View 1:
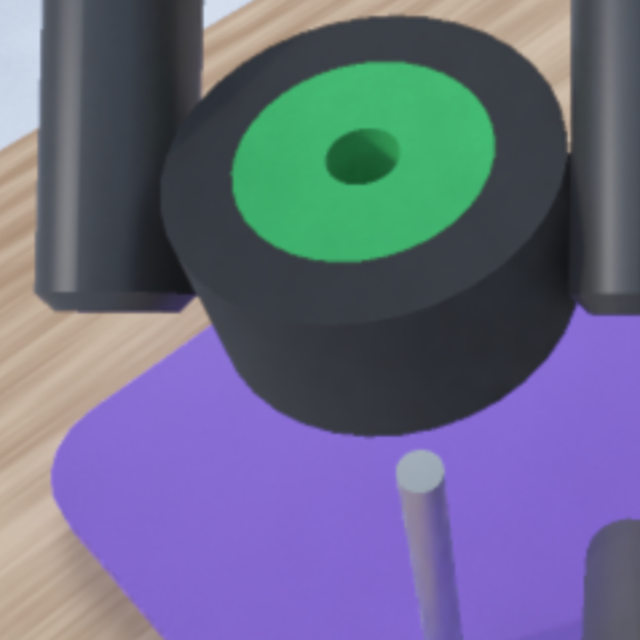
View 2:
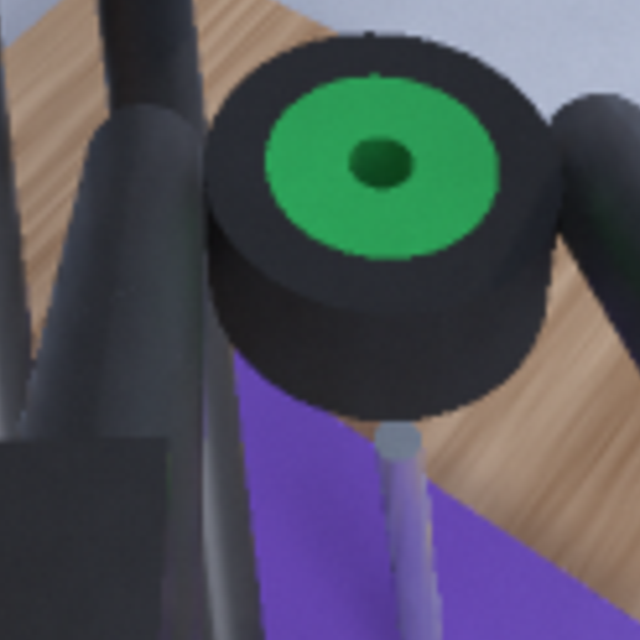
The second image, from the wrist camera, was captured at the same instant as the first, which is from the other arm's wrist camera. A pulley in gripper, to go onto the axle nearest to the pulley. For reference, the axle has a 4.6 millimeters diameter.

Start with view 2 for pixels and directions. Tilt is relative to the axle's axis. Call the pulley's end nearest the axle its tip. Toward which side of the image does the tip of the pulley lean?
Left

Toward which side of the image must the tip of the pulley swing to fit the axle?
Right

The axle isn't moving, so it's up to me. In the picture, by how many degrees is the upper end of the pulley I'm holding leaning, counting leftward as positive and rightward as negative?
-6°

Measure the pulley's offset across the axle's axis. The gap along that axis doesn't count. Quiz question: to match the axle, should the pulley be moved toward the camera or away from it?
Away from it

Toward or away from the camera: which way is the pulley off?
Toward the camera
